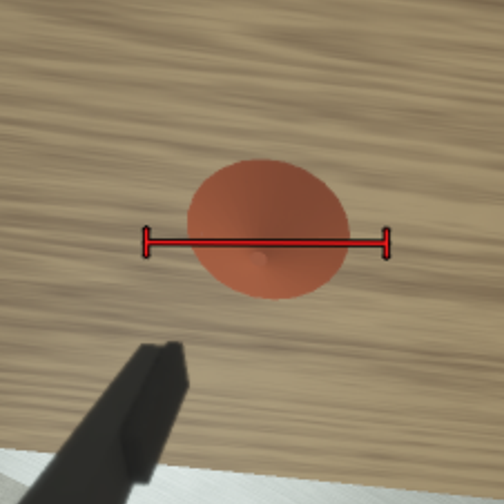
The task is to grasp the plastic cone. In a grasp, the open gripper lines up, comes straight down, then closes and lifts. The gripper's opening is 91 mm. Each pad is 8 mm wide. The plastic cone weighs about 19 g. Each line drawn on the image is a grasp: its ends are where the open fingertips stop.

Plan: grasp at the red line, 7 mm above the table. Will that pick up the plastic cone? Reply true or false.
false
